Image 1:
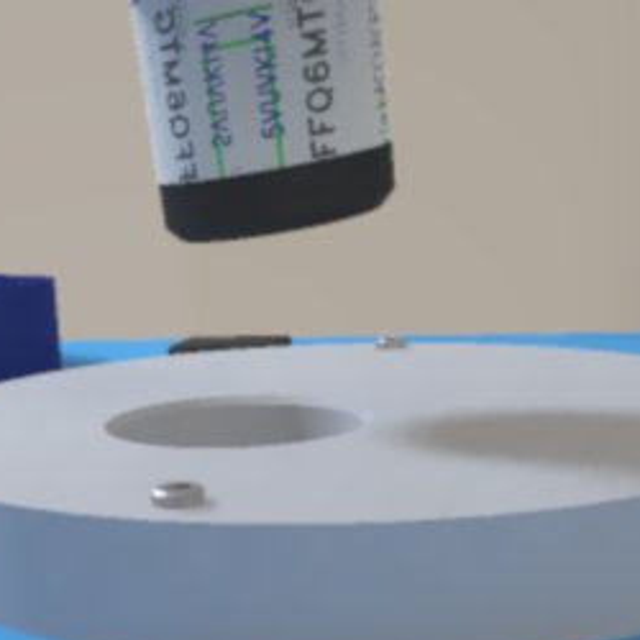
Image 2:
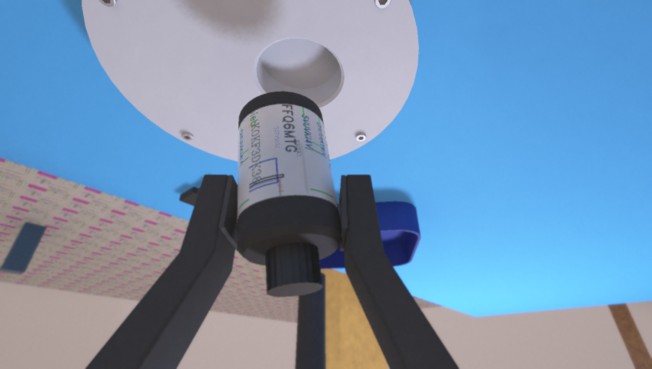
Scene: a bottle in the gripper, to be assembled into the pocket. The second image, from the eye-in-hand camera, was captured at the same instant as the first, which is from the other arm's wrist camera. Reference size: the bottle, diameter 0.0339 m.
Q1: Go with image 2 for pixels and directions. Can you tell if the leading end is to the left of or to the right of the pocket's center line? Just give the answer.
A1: left
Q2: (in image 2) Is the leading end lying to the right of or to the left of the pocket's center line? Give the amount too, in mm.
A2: 6.3 mm left
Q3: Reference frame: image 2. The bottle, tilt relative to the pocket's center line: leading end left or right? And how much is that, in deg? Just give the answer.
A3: 8° left
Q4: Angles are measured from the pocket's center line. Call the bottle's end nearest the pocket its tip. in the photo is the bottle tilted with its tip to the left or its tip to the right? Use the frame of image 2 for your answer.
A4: left
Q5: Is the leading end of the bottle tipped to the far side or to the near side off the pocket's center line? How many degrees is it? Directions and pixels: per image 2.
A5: 1° to the far side
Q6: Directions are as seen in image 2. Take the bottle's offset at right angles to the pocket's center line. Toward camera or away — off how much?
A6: 3.1 mm toward the camera.
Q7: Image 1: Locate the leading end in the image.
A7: [279, 221]
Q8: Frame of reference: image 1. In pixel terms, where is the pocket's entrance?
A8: [237, 418]
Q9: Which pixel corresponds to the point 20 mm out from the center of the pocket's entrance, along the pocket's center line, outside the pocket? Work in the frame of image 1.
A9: [233, 288]
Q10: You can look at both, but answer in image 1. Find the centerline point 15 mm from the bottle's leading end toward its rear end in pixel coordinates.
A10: [267, 112]
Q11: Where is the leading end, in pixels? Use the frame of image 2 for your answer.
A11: [281, 119]
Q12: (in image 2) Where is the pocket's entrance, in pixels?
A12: [299, 78]
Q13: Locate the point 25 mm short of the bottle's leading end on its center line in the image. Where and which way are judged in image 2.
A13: [285, 169]
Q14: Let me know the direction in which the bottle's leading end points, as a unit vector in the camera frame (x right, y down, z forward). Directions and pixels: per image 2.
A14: [-0.13, -0.85, 0.50]
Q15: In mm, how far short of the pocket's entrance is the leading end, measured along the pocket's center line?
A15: 29.2 mm
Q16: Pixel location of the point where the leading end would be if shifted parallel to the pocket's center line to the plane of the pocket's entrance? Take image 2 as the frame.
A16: [285, 71]
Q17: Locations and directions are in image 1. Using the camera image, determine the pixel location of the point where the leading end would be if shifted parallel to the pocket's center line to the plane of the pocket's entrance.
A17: [281, 416]
